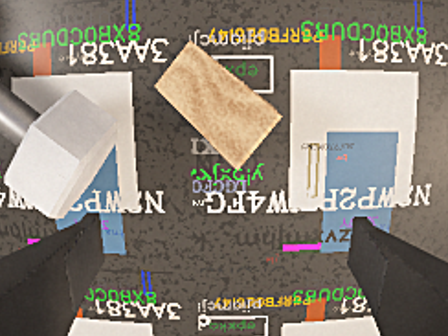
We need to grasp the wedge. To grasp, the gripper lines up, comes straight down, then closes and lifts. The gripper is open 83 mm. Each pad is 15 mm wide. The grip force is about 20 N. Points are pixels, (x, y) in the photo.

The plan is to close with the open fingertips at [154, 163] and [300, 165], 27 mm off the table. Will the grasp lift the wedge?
No
